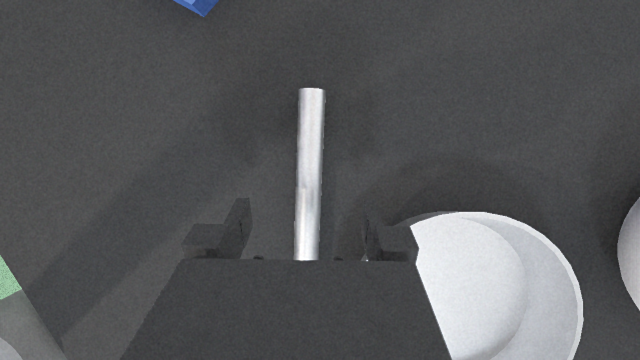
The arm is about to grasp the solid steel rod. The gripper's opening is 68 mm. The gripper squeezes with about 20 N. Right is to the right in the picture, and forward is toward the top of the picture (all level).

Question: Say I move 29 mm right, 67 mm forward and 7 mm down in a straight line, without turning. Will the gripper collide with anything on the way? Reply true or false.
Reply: false
